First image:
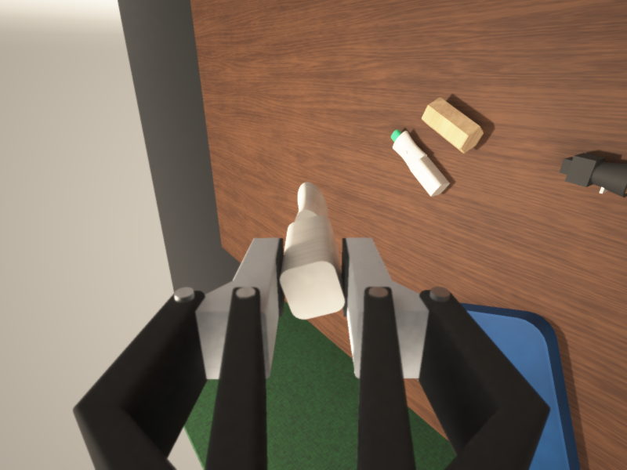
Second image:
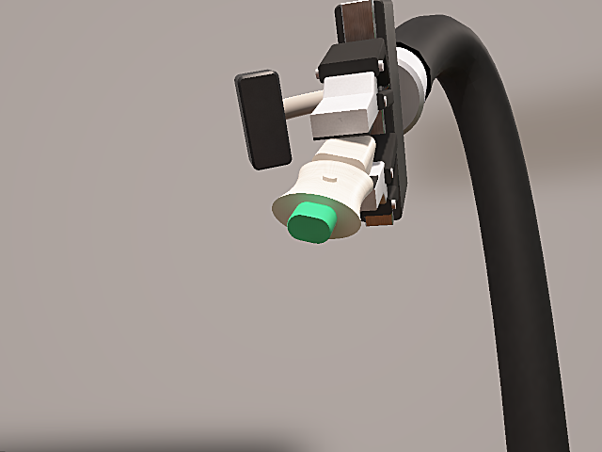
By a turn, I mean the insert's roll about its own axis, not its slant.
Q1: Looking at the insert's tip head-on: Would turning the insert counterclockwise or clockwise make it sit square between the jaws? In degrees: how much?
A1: 16° counterclockwise
